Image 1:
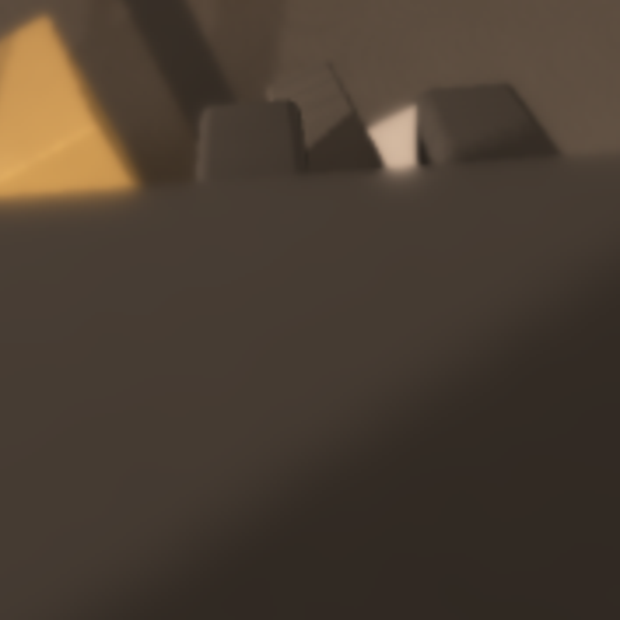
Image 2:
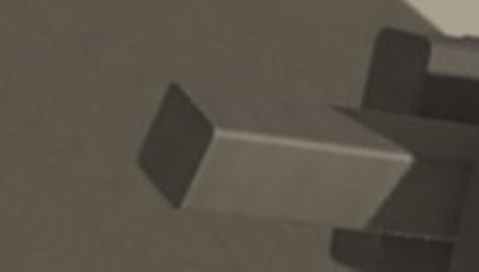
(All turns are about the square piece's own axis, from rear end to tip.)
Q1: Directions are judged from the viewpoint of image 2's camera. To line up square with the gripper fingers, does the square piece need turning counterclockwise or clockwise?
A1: Counterclockwise
